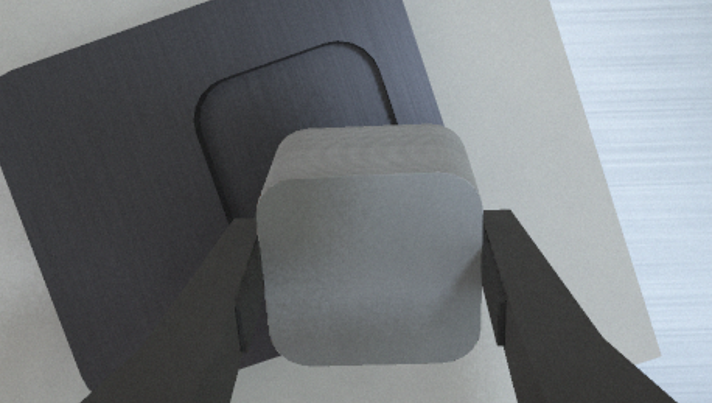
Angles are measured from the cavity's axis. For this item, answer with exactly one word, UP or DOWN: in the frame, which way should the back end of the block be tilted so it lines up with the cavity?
UP
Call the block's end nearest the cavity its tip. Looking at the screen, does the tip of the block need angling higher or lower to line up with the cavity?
Lower
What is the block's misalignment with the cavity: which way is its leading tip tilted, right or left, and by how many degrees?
Right, 2 degrees
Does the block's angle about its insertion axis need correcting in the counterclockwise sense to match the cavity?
Yes.
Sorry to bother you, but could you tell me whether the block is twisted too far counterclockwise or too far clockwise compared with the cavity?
Clockwise
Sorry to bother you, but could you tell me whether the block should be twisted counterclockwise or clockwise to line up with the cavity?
Counterclockwise
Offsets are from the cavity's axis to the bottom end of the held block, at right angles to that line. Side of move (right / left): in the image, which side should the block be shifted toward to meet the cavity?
Left
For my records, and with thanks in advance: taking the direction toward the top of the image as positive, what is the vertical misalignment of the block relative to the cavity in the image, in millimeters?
-13.8 mm
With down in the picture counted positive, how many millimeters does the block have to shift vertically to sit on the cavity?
-13.8 mm
